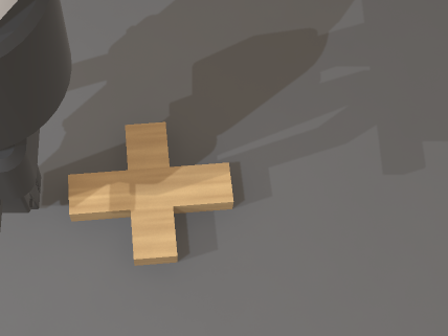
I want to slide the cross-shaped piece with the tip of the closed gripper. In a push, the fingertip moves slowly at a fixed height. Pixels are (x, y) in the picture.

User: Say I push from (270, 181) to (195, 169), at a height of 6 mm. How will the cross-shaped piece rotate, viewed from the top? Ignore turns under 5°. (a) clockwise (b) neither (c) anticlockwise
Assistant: c
